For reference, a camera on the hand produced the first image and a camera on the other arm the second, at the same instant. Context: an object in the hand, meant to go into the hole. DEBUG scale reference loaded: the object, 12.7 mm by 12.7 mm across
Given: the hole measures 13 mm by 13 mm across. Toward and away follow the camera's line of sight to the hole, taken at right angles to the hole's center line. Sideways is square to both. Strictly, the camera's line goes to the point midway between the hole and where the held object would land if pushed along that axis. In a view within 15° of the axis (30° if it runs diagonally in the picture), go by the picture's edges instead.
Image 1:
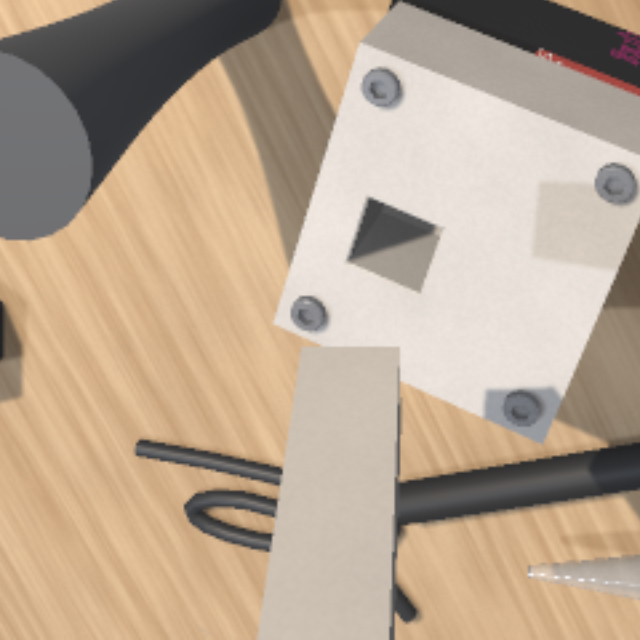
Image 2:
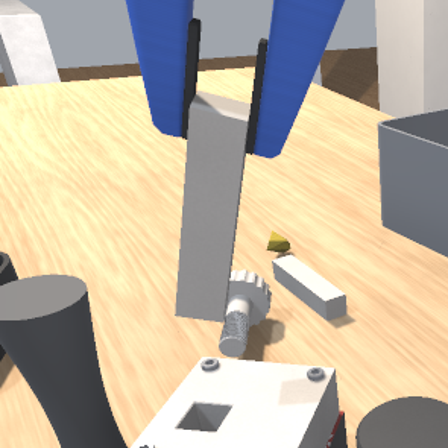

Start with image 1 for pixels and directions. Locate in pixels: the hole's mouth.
[394, 246]

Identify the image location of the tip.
[352, 385]

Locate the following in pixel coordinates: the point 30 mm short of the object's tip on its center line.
[335, 573]

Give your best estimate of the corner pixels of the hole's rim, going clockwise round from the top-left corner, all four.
[368, 198], [442, 230], [419, 294], [347, 263]

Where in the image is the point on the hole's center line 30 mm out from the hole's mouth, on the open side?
[331, 350]

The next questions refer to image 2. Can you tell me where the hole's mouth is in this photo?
[204, 416]

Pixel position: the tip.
[202, 306]

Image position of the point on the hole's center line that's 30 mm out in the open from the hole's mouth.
[185, 339]

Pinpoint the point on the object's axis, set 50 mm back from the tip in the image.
[218, 146]

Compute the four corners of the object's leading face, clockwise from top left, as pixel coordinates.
[182, 291], [227, 298], [222, 322], [174, 316]

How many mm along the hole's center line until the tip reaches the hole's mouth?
39.7 mm

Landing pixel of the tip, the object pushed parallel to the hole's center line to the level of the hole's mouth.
[226, 410]

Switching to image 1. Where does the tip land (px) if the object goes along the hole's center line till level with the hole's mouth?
[432, 240]

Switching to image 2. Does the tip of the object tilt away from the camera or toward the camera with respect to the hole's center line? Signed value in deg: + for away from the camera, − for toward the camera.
8

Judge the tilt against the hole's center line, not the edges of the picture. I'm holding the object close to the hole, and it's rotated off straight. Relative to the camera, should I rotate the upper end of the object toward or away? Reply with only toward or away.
away

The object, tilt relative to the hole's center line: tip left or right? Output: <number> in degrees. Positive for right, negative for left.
-14

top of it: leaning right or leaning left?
right

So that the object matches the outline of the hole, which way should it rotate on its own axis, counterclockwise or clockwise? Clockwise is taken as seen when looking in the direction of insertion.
clockwise

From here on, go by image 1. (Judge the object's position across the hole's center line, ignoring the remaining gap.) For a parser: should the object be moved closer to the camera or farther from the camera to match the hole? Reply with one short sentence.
It should be moved farther from the camera.

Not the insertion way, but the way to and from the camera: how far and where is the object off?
4.7 mm too close to the camera
